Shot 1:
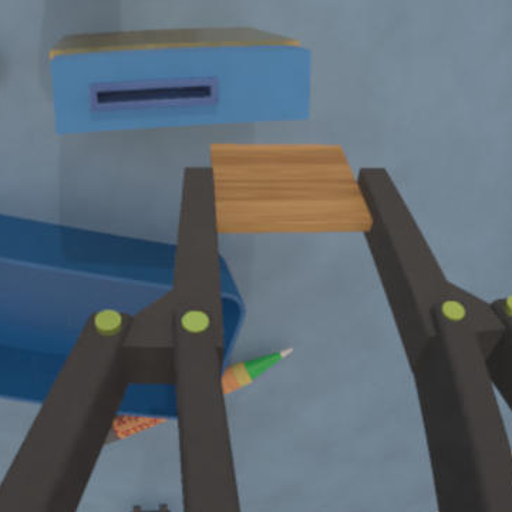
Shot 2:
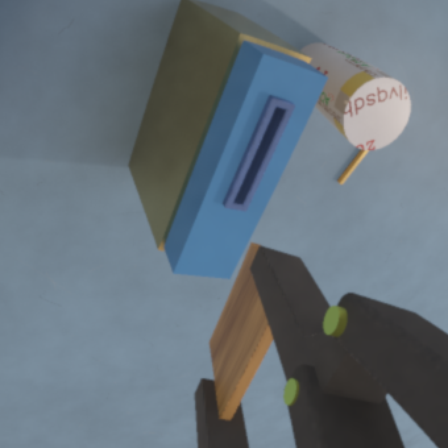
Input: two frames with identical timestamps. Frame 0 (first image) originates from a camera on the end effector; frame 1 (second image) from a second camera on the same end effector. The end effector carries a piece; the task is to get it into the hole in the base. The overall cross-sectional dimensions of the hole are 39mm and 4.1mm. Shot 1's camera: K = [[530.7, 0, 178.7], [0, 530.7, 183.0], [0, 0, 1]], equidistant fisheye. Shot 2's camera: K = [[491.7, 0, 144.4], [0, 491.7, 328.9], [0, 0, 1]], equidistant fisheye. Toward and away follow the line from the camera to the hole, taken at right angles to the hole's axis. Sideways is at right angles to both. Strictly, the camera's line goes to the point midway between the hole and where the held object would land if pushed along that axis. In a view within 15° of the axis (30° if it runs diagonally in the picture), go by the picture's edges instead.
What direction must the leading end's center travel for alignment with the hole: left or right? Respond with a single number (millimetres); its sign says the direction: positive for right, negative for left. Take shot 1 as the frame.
-31.6
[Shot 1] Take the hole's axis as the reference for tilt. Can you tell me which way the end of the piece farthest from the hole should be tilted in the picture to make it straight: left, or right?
Right
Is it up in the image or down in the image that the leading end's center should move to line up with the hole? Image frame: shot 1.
Up
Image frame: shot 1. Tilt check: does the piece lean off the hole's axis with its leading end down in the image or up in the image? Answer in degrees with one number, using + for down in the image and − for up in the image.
-15
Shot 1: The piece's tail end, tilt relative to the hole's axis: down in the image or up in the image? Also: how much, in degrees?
Down, 15°
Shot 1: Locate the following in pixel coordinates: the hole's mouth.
(154, 94)
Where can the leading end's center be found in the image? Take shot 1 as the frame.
(276, 148)
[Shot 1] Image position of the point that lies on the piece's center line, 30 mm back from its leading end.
(292, 214)
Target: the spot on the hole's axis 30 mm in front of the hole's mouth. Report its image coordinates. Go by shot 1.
(164, 114)
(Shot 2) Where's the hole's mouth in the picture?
(259, 158)
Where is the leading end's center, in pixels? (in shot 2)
(233, 296)
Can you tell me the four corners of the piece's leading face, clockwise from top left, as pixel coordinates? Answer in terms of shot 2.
(251, 241), (261, 244), (218, 344), (208, 341)
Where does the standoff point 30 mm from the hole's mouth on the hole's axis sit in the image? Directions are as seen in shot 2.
(296, 207)
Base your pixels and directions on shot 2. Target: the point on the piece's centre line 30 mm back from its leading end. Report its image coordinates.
(248, 356)
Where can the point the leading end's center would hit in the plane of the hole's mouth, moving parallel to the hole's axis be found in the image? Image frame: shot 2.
(201, 227)
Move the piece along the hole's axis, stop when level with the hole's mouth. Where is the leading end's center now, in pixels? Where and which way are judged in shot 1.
(244, 119)
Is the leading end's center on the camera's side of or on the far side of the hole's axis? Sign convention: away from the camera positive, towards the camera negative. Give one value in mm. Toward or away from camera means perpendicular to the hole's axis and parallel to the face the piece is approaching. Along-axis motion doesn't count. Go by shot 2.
+13.3
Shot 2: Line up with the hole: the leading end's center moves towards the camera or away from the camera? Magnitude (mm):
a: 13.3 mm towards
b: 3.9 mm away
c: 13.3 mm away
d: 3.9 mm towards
a
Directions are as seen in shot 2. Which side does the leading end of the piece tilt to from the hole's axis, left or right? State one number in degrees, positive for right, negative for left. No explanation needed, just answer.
+3
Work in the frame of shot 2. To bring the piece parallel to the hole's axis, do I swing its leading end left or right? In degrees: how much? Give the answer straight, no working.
Left, 3°
